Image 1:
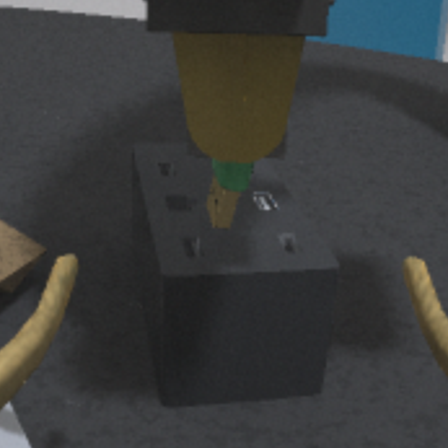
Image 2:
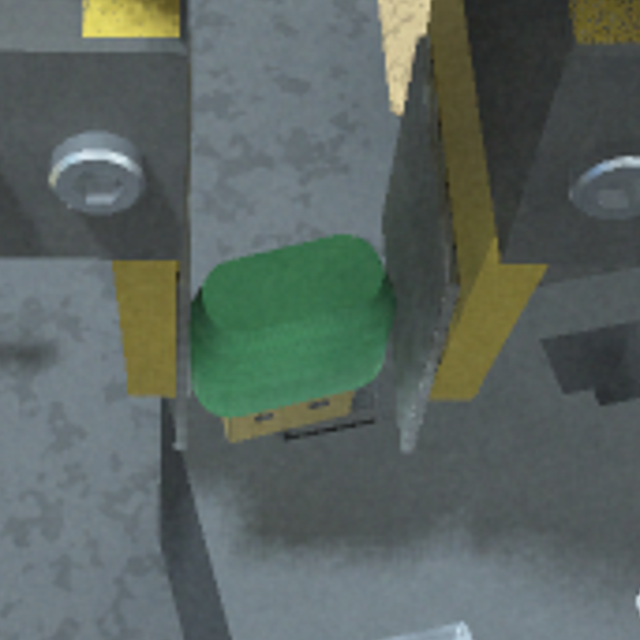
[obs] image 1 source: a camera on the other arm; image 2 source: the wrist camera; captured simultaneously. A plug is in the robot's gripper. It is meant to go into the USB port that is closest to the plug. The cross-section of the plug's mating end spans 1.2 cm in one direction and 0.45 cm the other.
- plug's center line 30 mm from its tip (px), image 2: (292, 286)
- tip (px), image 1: (217, 216)
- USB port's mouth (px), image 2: (330, 410)
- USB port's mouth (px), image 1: (192, 246)
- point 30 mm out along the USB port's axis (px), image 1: (196, 144)
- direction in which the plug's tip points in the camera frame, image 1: [-0.25, 0.87, 0.42]
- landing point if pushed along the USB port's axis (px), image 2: (274, 466)
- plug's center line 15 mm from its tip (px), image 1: (231, 166)
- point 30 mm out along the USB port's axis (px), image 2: (366, 244)

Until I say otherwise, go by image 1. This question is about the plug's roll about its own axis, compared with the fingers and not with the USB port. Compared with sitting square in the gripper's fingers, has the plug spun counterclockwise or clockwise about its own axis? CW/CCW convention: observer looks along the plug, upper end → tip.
counterclockwise

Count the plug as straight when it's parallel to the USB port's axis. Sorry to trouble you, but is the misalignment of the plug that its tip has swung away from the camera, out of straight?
Yes
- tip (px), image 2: (283, 407)

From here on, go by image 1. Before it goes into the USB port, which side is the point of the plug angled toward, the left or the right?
It's angled toward the left.

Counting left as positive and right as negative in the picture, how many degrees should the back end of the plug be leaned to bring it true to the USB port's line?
11.1°

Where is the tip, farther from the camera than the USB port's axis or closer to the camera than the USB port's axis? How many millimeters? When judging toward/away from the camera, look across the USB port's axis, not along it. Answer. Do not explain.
closer, 6.5 mm
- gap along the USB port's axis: 12.3 mm
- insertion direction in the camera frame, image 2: [-0.02, 0.52, 0.86]
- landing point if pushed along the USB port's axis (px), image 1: (215, 258)
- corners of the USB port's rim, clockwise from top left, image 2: (267, 402), (379, 380), (393, 419), (279, 442)

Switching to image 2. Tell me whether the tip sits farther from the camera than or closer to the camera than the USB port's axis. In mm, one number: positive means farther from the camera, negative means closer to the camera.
-7.8

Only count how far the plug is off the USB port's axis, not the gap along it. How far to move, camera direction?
7.8 mm away from the camera.

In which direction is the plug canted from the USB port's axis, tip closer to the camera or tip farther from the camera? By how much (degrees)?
farther, 11.8°

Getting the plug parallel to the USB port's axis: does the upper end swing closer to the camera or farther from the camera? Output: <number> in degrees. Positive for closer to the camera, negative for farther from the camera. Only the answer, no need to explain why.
-11.8
